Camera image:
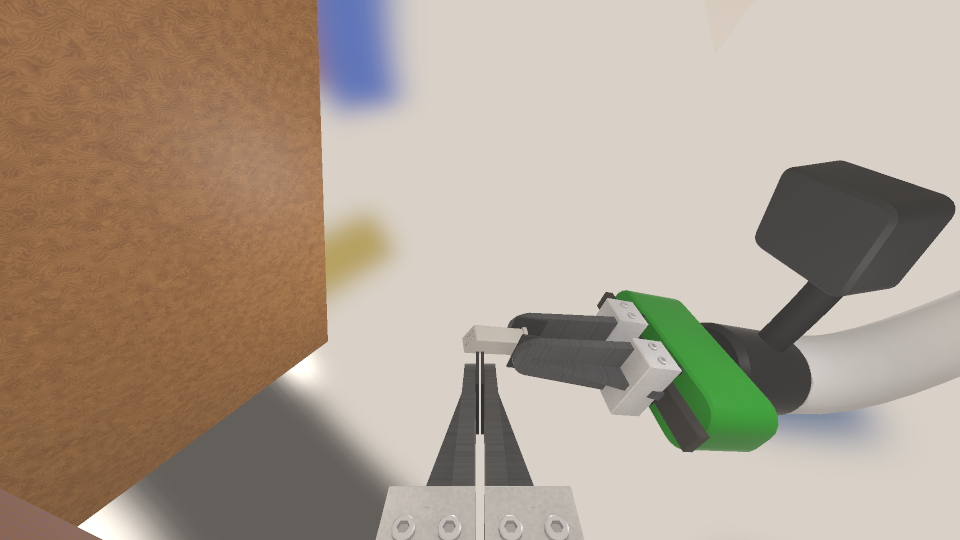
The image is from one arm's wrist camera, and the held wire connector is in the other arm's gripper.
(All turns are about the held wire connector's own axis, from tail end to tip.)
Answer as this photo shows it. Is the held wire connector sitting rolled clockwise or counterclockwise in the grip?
Clockwise

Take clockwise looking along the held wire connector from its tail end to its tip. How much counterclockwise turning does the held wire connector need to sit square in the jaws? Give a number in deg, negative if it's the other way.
-15
